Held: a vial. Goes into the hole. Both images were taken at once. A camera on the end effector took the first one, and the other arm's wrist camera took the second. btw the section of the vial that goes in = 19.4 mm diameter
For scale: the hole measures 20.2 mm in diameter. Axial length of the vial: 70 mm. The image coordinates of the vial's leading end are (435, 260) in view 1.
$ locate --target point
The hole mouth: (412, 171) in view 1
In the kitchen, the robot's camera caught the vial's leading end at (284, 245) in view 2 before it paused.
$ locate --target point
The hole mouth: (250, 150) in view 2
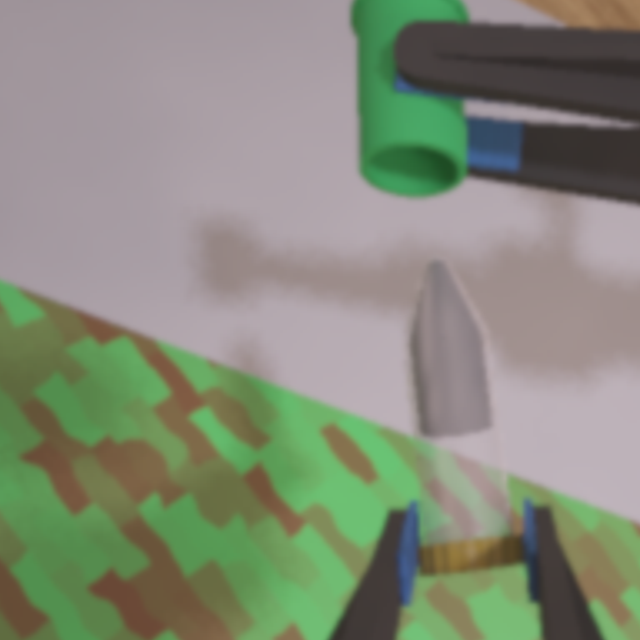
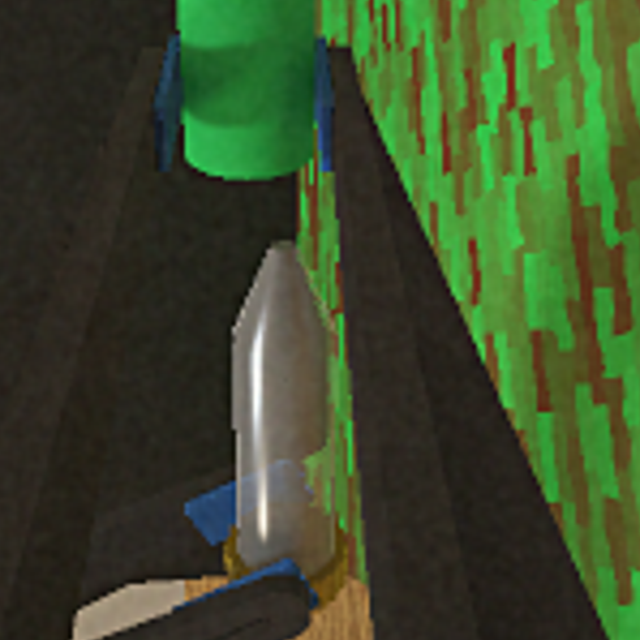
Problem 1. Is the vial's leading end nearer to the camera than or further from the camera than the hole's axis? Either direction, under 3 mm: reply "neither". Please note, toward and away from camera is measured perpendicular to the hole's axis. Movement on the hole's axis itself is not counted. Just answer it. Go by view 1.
Further
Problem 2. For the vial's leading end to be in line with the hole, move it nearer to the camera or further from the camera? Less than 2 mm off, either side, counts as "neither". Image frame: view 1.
Nearer
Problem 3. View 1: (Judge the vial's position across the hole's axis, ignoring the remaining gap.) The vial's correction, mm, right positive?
-5 mm
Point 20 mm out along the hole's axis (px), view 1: (414, 261)
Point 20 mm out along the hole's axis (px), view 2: (251, 247)
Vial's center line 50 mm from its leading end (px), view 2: (285, 482)
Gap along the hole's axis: 17 mm
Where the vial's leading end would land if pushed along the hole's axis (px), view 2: (283, 159)
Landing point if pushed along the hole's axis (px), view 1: (434, 185)
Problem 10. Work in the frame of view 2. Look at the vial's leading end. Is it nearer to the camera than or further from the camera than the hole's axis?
Nearer
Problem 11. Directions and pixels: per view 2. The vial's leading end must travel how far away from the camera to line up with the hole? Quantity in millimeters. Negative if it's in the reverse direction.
4
